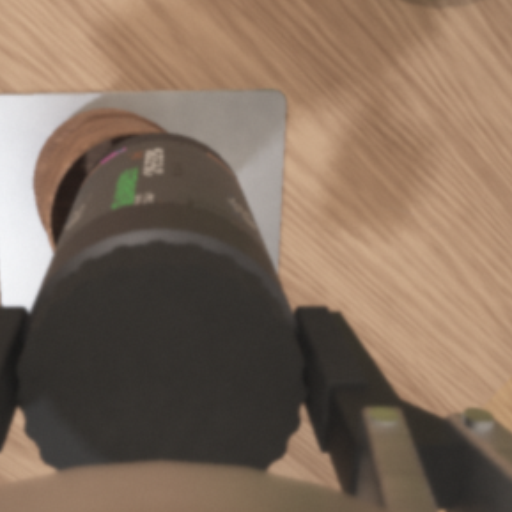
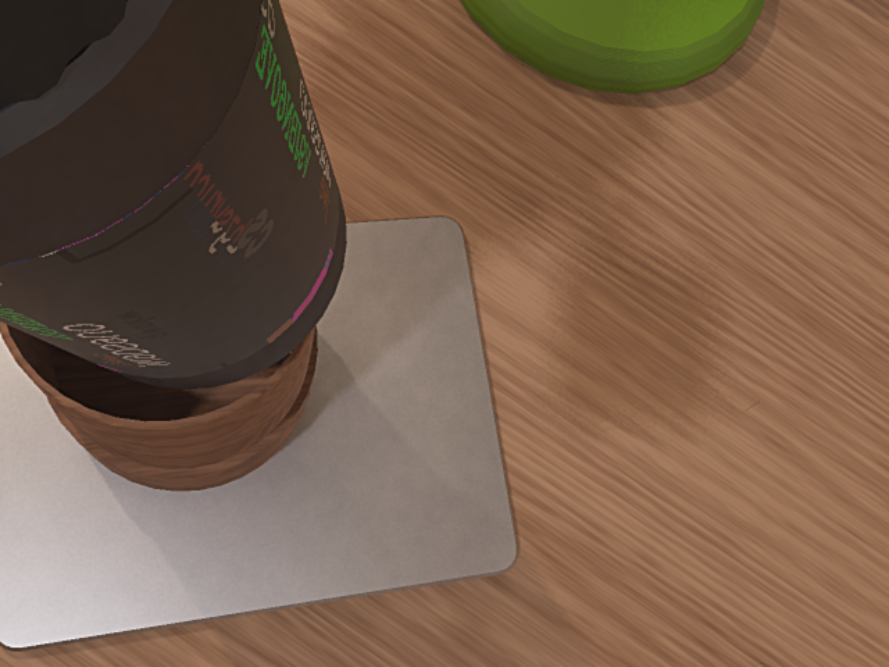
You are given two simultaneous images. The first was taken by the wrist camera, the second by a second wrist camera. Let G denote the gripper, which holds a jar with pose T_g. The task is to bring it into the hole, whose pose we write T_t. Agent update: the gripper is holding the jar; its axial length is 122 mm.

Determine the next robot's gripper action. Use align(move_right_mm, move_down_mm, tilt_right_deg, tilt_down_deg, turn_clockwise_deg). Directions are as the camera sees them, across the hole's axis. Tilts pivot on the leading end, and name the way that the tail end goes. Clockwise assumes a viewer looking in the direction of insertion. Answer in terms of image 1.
align(-7.6, 3.0, 12, -4, 0)
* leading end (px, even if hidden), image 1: x=161, y=216
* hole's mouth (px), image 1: x=136, y=220
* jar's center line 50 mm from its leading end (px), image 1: x=161, y=266
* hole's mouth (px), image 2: x=162, y=271
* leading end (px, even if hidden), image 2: x=198, y=242
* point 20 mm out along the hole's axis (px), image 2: x=151, y=232
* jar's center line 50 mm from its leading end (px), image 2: x=107, y=140
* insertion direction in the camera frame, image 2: [-0.19, 0.29, 0.94]
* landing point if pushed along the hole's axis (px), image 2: x=200, y=255
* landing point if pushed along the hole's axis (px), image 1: x=157, y=211
